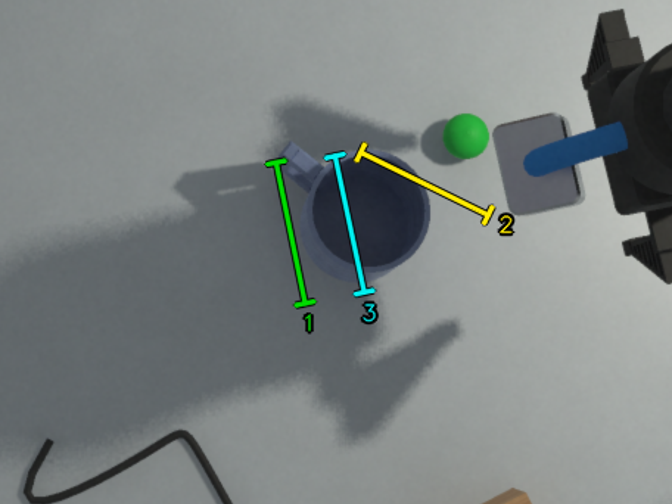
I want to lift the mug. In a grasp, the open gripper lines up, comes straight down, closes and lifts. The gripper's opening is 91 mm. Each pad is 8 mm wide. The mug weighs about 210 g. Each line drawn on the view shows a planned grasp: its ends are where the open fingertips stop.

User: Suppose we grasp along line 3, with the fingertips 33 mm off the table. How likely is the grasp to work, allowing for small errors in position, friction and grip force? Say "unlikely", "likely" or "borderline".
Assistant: likely
